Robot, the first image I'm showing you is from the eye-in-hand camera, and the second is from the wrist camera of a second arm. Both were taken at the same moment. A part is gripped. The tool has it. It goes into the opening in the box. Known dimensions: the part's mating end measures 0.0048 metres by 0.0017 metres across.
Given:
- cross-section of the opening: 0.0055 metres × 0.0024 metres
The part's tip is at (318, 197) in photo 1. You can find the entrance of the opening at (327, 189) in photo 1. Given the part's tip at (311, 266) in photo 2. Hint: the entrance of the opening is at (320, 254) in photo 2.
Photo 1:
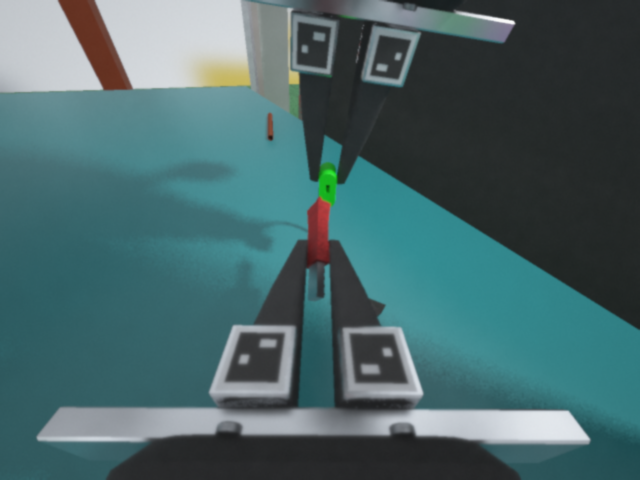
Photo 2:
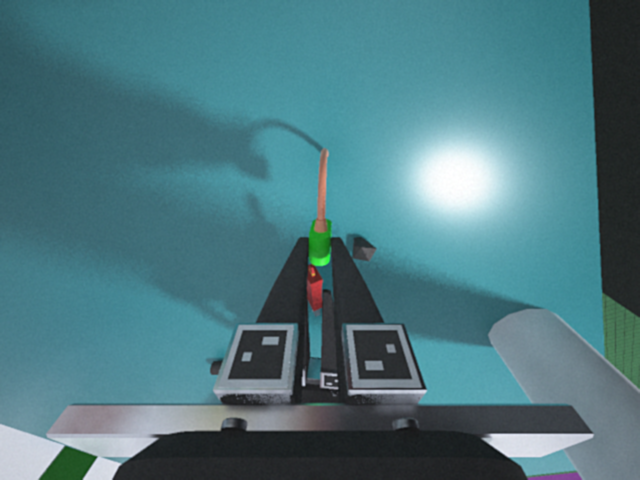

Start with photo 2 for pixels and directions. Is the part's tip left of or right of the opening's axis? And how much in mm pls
Left, 5 mm
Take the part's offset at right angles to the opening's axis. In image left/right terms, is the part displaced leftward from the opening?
Yes
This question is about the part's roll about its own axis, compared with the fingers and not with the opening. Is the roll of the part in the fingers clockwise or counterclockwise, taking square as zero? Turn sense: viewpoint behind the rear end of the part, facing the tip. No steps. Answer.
Clockwise
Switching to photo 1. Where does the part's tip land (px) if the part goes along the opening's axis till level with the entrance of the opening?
(319, 189)
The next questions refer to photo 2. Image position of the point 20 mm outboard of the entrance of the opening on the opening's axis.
(320, 282)
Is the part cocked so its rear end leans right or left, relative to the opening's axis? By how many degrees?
Right, 2°
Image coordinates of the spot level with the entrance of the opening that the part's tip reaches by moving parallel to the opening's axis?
(311, 253)
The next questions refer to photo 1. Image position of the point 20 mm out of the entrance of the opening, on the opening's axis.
(327, 207)
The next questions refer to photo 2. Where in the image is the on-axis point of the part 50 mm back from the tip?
(315, 305)
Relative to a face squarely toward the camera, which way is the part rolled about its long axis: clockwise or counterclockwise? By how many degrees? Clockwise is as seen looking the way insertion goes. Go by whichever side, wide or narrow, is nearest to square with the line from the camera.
Unclear from this view: somewhere between 50° clockwise and 1° clockwise. I'd look again from closer, or from another side.
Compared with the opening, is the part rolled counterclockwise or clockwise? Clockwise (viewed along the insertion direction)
Clockwise
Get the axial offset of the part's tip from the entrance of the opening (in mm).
9 mm
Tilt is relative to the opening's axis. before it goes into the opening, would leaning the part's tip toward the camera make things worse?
yes
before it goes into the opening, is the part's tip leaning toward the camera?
yes
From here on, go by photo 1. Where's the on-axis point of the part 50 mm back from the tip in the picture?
(316, 277)
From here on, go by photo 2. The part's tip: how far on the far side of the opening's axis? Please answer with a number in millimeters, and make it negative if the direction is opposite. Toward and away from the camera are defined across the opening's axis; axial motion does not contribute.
1
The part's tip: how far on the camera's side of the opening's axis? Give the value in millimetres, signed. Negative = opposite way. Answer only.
-1
